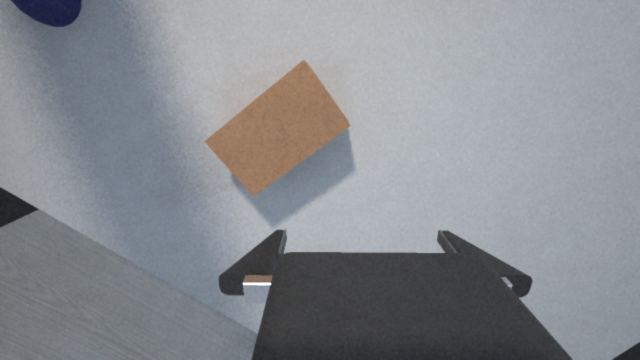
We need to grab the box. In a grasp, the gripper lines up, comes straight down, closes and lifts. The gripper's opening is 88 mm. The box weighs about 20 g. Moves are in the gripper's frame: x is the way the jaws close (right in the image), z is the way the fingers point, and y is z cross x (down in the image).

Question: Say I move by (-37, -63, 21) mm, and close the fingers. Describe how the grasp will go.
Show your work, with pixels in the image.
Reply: Open fingertips: (223, 120) and (375, 121)
Their height above the table: 13 mm
Way in: clear.
The fingers overlap it by 16 mm from their tips.
Width at the pads: 66 mm
Once gripped, the pads press on it about 15° from head-on.
Weight: about 20 g
Center of mass: (280, 128), 7 mm horizontally from the middle of where it's gripped
The pads can hold that.
Answer: It's held firmly, and lifts cleanly.
